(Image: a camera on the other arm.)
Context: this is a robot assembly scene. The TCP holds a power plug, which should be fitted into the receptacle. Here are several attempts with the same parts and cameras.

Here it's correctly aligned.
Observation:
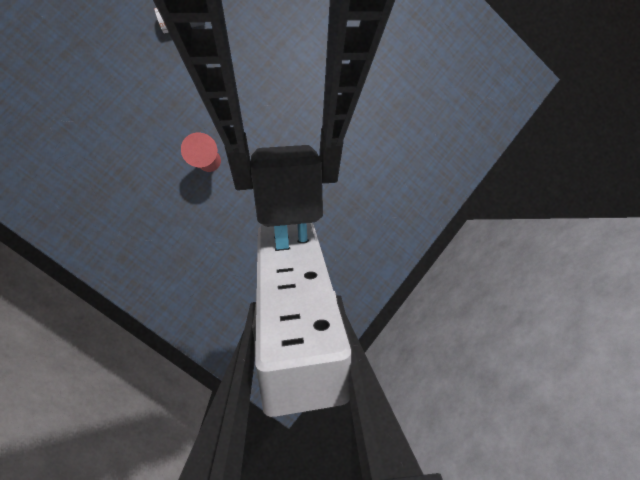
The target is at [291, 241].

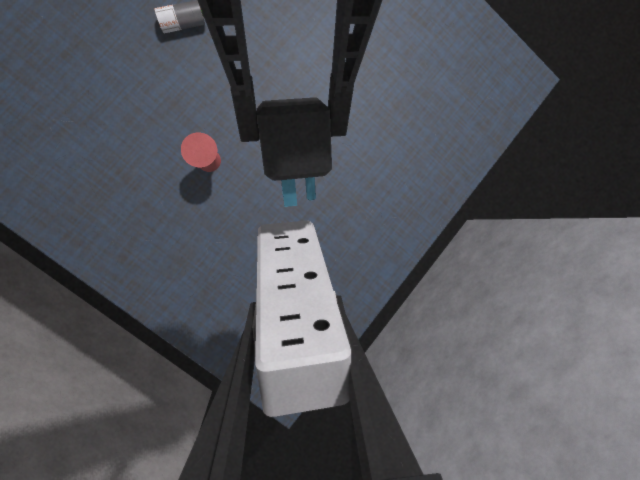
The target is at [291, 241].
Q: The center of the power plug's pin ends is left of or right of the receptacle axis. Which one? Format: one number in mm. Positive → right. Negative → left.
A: 6
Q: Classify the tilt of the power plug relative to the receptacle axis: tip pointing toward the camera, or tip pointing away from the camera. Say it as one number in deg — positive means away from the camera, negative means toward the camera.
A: 0
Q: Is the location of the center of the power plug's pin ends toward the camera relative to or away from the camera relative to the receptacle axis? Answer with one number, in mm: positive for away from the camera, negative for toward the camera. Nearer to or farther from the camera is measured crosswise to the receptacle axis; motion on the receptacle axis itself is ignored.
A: 4
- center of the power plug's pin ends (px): [299, 200]
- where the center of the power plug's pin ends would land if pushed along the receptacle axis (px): [302, 237]

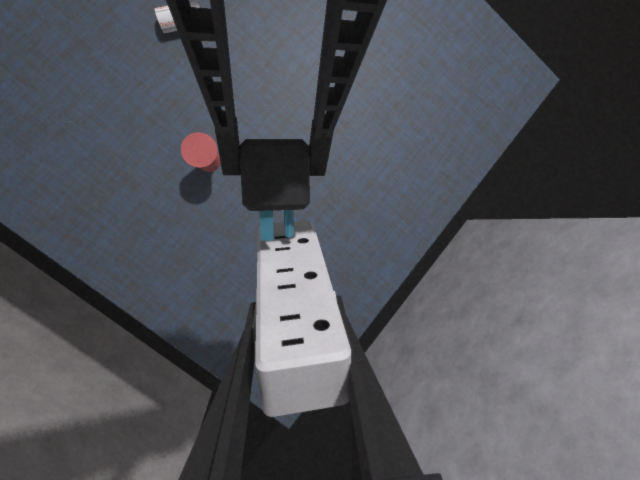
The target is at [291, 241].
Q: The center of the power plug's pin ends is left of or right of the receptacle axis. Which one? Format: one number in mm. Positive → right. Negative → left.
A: -7
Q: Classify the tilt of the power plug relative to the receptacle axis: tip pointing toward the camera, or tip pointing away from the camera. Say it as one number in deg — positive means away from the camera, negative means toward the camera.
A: -15
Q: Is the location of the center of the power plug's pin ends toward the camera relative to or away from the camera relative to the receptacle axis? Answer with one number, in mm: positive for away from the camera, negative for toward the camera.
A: -4
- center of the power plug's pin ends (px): [277, 236]
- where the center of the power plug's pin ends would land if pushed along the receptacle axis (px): [278, 246]

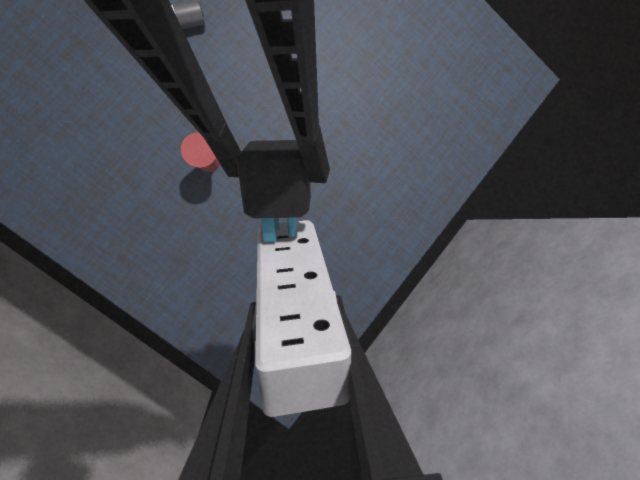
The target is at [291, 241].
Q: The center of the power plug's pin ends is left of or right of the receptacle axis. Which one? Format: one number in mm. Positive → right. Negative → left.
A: -5
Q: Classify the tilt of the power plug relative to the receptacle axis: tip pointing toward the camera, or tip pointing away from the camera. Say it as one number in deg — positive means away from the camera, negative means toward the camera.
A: 0
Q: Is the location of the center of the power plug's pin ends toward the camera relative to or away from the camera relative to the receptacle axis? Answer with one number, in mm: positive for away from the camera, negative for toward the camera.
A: 4
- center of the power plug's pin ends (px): [281, 235]
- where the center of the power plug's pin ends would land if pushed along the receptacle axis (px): [282, 239]

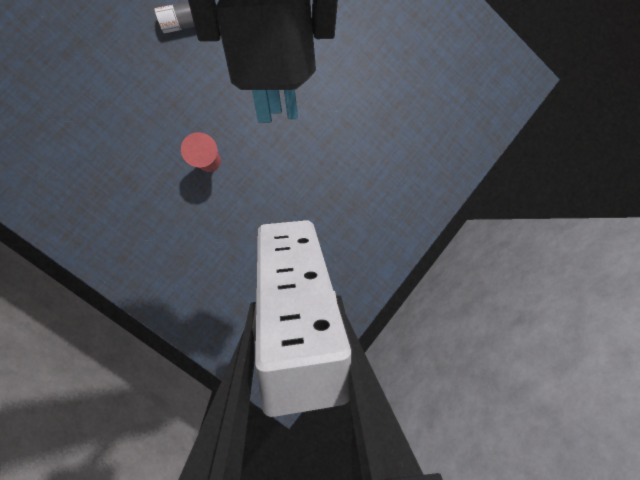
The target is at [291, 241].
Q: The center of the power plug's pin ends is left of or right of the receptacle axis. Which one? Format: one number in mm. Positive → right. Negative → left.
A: -1
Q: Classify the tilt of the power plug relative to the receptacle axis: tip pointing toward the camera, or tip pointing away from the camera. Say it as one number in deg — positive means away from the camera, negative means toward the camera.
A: 8
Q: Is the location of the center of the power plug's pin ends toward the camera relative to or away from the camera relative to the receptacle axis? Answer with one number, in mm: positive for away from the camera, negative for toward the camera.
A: 5
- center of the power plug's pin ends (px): [280, 117]
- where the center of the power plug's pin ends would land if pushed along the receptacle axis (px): [290, 237]

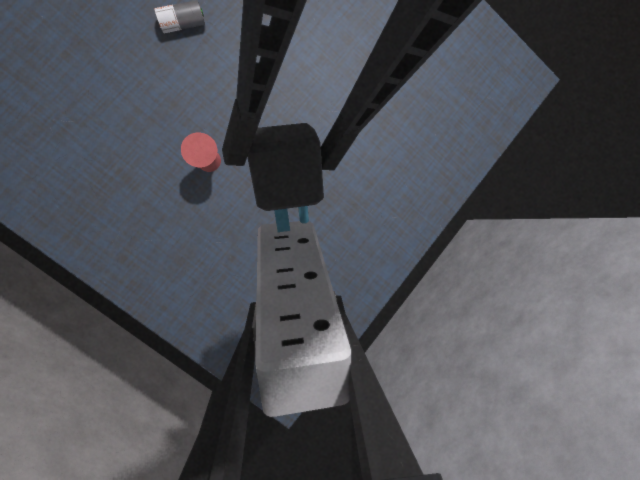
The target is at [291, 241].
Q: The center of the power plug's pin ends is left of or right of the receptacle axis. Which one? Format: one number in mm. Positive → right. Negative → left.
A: 1
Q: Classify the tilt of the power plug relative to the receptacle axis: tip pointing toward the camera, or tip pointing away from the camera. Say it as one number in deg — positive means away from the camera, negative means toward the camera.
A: 6
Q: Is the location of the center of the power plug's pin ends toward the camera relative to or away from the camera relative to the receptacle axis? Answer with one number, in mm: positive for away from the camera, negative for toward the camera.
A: 1
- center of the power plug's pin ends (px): [293, 223]
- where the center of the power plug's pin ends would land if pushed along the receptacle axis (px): [294, 240]

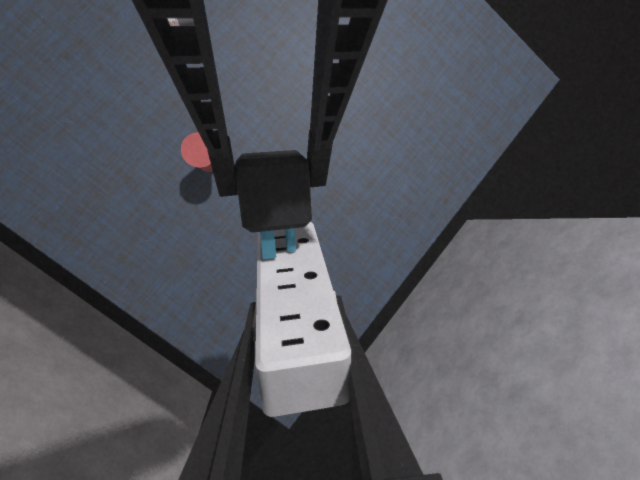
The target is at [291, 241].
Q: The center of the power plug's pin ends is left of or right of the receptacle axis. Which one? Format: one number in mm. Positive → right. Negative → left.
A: -7
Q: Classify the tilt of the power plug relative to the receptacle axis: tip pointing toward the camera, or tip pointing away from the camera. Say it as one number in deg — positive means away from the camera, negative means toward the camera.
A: -8
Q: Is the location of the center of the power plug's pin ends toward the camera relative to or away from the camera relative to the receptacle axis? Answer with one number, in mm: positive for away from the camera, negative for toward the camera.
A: -11
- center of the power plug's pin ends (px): [279, 251]
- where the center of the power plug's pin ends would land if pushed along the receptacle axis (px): [279, 253]

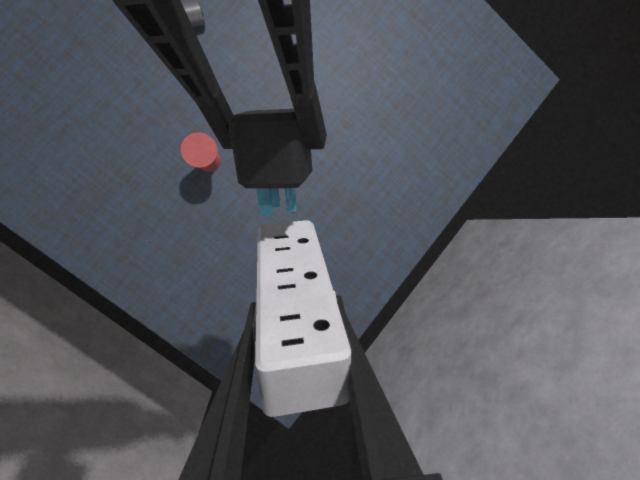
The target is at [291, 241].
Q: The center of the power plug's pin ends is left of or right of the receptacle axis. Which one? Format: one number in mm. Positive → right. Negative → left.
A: -4
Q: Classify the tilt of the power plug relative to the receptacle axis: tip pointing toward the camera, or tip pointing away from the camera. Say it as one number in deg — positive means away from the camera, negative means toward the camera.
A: -4
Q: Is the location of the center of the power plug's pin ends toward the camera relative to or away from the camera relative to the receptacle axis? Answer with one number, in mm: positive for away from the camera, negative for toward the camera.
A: -1
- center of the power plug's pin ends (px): [280, 211]
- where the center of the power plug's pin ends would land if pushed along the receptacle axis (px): [283, 243]
